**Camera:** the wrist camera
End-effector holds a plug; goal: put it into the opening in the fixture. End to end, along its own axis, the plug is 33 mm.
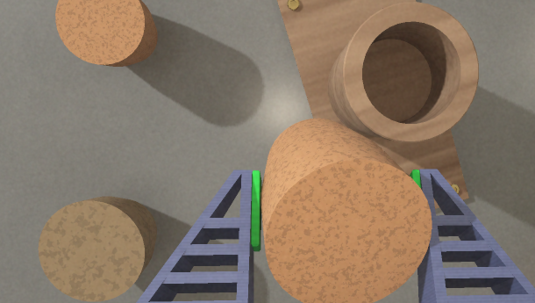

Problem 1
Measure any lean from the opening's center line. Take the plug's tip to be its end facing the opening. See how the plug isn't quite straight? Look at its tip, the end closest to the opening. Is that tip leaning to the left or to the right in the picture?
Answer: Left
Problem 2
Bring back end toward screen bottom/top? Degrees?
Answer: Toward screen top, 18°
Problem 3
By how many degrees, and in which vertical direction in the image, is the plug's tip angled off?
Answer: 18° up
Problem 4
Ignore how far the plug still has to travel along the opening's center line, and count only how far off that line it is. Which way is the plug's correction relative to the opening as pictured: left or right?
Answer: Right
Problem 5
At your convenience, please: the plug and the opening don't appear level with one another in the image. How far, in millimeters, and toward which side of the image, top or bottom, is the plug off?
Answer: Toward the bottom, 22.0 mm
